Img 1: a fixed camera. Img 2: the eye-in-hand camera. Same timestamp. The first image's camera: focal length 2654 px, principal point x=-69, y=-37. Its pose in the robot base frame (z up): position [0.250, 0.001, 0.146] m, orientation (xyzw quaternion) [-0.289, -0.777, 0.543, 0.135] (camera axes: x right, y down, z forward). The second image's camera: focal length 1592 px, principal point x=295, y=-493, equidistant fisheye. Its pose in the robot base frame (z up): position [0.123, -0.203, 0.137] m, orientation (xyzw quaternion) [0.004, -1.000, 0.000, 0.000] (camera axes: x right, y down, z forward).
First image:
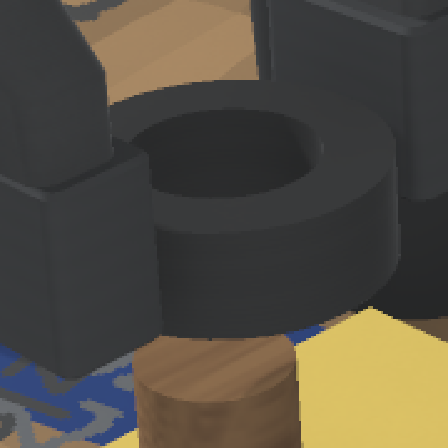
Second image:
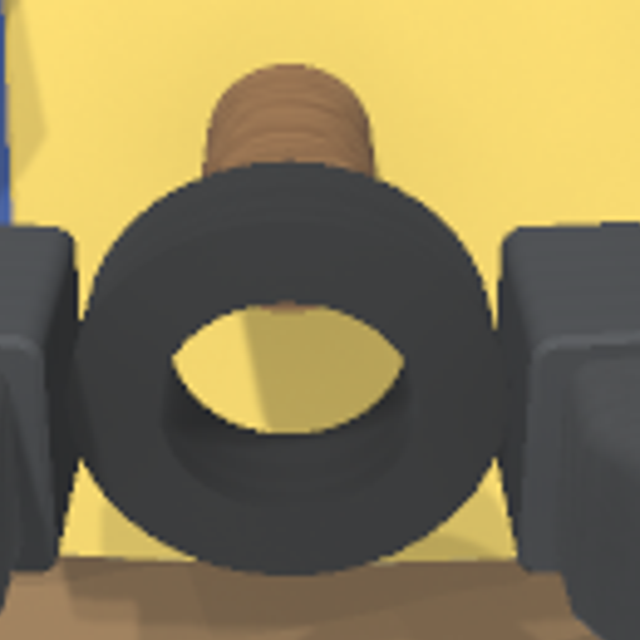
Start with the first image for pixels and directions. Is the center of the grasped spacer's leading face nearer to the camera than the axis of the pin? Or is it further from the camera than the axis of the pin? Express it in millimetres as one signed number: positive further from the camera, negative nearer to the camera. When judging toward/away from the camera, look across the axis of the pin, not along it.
-2.2

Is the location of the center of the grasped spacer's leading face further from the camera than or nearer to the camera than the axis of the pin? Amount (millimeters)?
2.2 mm nearer

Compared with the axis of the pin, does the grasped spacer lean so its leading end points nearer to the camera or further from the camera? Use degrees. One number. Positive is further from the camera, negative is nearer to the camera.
0
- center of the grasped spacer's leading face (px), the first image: x=230, y=255
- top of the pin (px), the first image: x=214, y=358
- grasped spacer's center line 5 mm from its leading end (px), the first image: x=226, y=202
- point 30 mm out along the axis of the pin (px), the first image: x=190, y=37
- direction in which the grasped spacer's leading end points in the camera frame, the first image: [0.10, 0.92, 0.37]
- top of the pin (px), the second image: x=288, y=232
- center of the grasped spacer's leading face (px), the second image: x=288, y=338
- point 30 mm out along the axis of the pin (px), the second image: x=286, y=453
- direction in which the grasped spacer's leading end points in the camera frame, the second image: [0.00, 0.00, 1.00]
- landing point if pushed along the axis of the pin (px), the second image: x=289, y=267
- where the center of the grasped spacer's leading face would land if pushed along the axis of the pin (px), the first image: x=238, y=370
